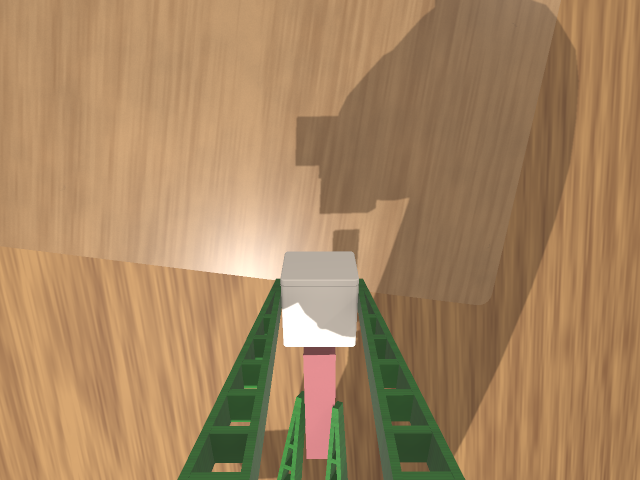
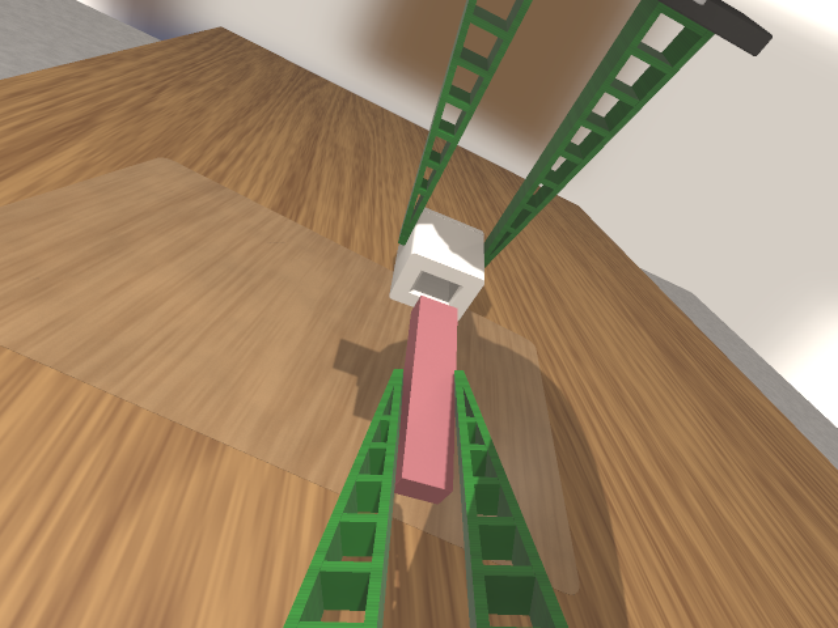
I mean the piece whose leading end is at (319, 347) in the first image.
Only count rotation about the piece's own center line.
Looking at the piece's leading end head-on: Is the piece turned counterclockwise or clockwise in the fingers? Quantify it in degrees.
Counterclockwise, 23°

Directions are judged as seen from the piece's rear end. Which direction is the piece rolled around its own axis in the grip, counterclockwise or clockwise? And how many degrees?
Clockwise, 23°

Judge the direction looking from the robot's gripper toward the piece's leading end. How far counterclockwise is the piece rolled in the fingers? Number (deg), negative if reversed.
-23
